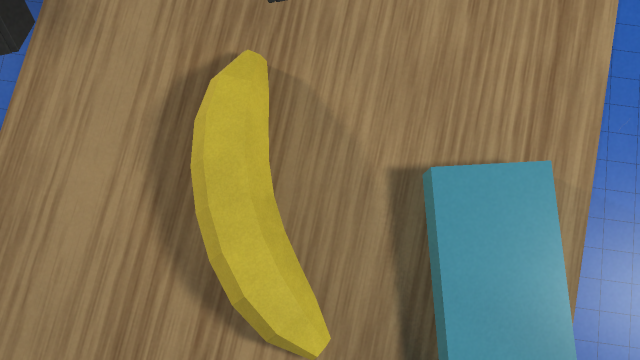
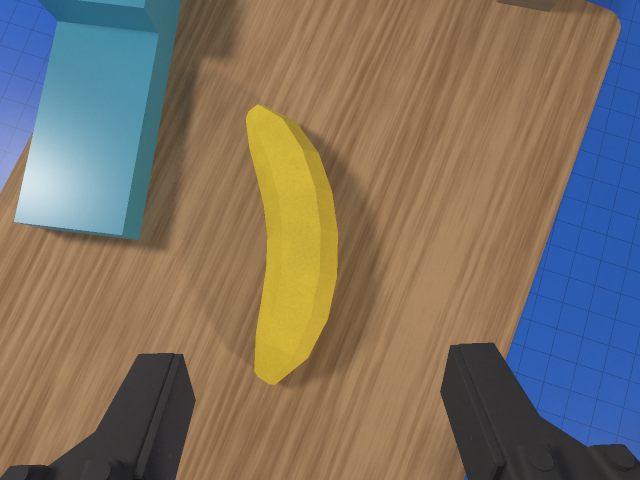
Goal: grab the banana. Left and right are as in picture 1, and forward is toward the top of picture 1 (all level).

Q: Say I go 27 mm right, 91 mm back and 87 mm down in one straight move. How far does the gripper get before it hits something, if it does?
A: About 120 mm
